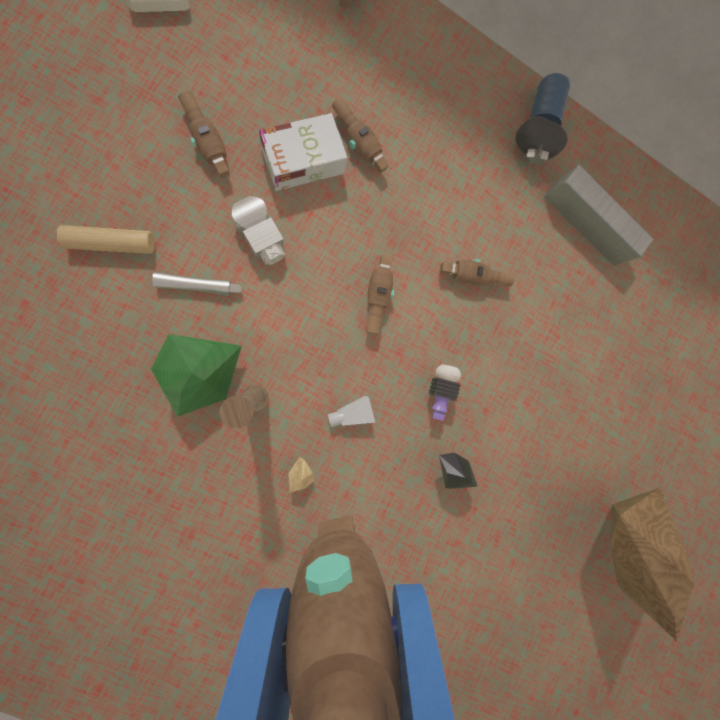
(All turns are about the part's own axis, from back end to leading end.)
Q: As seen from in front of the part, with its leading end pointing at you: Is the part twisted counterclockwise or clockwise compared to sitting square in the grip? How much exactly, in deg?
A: Clockwise, 10°
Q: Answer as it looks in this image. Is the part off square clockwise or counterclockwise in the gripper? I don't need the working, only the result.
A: Counterclockwise
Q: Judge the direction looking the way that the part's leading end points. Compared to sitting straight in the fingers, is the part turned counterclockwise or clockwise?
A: Counterclockwise
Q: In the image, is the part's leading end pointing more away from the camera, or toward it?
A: Away
